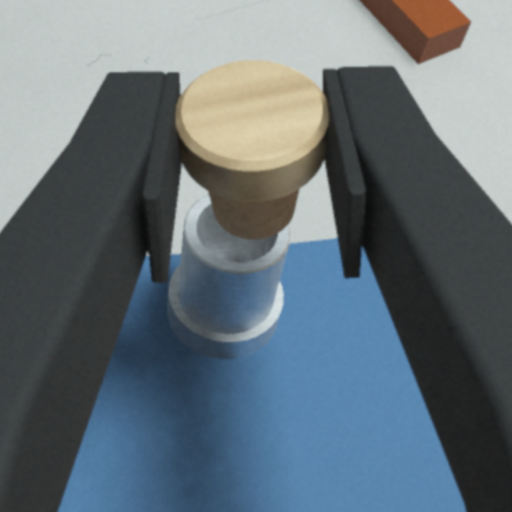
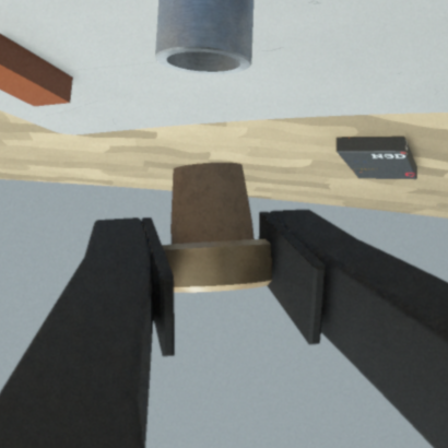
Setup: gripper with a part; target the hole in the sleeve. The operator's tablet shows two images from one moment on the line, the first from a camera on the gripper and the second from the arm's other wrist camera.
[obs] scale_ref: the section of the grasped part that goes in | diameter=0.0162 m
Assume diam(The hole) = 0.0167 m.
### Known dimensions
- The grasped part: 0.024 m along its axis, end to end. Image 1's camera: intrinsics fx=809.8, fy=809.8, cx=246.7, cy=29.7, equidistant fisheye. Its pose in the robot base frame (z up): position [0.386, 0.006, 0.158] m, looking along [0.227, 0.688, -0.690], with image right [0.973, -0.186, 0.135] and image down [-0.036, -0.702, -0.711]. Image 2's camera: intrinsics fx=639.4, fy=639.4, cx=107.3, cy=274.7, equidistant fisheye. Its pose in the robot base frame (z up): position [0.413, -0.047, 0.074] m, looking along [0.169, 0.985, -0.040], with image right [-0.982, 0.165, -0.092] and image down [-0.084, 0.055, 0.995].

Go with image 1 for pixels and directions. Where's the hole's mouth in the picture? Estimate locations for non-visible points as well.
(237, 228)

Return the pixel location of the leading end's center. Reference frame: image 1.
(254, 206)

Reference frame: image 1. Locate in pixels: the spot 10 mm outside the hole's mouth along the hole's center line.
(242, 197)

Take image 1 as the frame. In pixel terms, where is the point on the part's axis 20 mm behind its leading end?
(252, 124)

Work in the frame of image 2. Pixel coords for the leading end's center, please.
(207, 167)

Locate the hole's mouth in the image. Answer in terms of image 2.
(203, 62)

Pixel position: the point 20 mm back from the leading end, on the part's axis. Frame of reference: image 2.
(214, 268)

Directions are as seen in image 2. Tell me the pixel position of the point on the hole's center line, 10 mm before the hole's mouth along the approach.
(200, 105)

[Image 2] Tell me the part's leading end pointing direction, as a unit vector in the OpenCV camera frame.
[-0.06, -1.00, -0.03]

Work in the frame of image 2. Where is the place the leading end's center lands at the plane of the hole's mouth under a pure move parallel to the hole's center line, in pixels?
(214, 43)

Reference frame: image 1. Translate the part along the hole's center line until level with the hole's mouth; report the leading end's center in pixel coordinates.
(238, 290)

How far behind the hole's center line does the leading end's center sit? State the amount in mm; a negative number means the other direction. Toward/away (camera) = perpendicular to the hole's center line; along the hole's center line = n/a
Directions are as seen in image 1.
-14.9

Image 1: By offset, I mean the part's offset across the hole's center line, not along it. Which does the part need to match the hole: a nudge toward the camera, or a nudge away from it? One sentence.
It needs a nudge away from the camera.

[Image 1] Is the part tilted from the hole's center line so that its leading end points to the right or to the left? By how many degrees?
right, 7 deg

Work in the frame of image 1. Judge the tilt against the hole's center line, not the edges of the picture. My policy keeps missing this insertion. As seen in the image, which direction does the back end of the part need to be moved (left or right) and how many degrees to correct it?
Right, 7 degrees

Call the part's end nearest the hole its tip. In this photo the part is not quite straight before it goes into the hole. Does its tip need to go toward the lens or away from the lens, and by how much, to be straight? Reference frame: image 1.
Toward the lens, 3°

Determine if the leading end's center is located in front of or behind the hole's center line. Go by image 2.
in front

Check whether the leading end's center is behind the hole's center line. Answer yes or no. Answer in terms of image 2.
no
